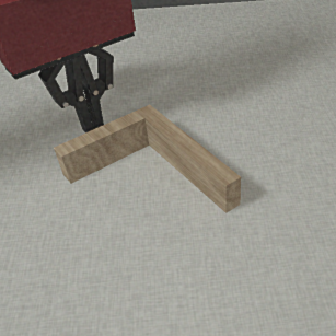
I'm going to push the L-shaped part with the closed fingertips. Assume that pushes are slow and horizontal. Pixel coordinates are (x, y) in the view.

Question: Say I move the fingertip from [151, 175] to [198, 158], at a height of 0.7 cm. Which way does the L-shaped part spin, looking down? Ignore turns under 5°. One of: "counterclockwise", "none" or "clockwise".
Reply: counterclockwise
